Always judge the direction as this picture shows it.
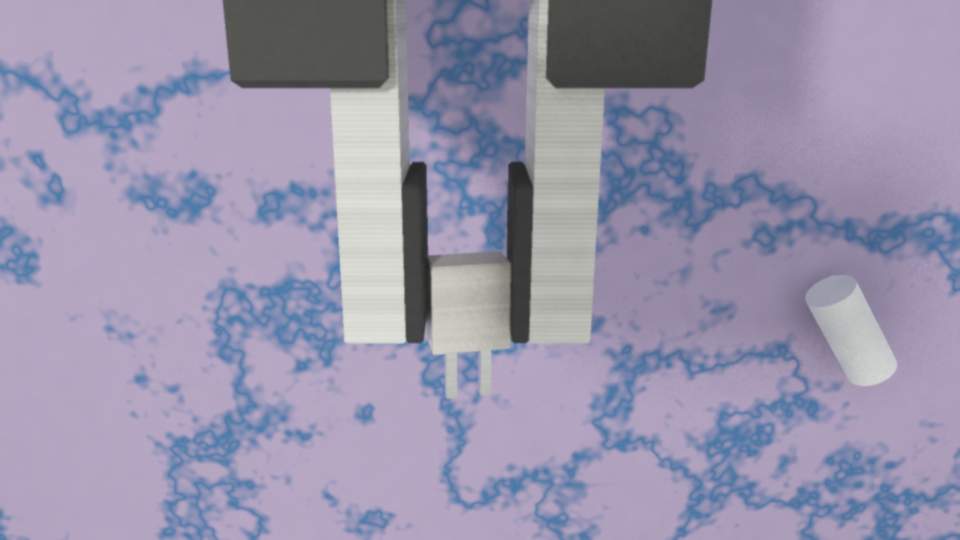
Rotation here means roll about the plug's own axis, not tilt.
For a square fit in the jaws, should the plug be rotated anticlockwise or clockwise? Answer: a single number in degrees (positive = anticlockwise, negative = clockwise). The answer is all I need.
-11
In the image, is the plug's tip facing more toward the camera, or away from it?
Away
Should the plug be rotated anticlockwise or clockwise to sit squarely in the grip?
Clockwise
